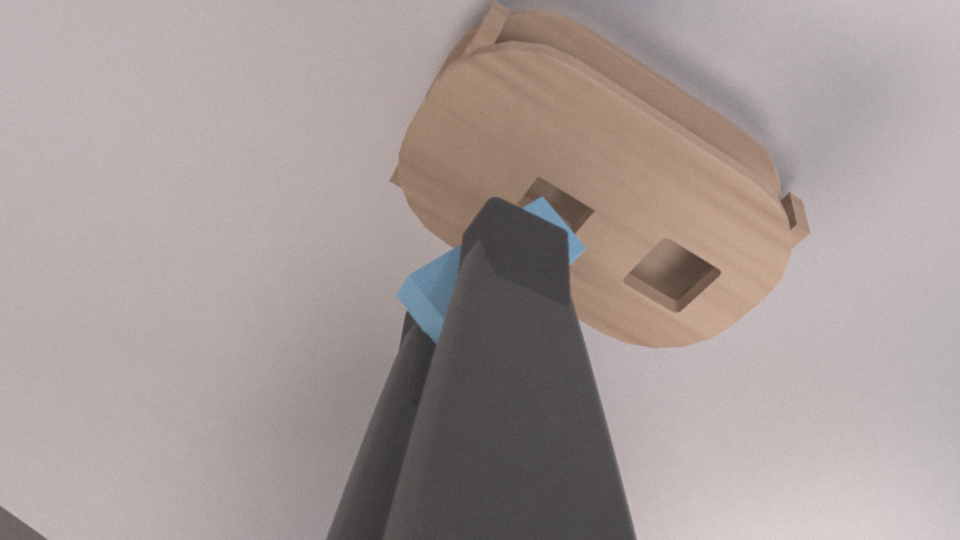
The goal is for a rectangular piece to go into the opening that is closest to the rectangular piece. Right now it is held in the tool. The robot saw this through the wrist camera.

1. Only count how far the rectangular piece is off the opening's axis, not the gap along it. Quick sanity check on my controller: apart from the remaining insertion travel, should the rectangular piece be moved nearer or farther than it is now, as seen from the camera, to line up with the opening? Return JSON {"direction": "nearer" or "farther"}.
{"direction": "farther"}
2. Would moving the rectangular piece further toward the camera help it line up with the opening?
No
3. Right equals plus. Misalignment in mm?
0.8 mm
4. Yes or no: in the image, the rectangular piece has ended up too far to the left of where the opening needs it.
No
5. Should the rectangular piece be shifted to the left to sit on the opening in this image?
Yes
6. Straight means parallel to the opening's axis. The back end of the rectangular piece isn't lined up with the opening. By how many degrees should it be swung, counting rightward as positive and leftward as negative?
+33°
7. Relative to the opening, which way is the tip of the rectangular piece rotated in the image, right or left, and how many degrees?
Right, 33 degrees
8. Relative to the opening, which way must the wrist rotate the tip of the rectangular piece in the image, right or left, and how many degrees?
Left, 33 degrees
